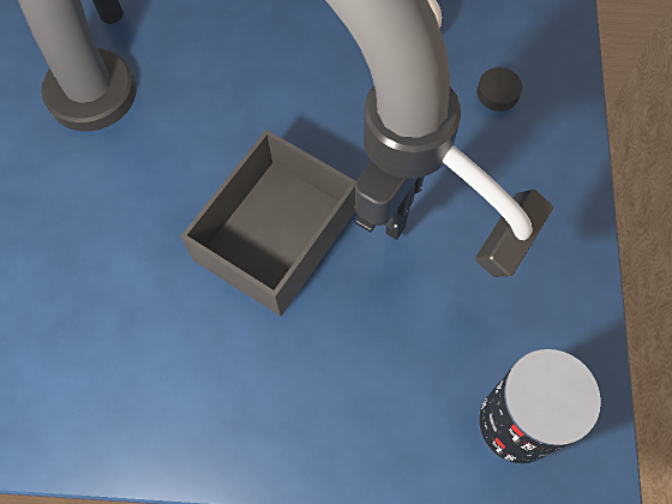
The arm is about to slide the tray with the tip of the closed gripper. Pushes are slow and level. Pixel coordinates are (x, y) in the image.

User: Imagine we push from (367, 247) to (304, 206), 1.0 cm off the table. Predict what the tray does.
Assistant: It slides, and turns counterclockwise by about 20° (seen from above).
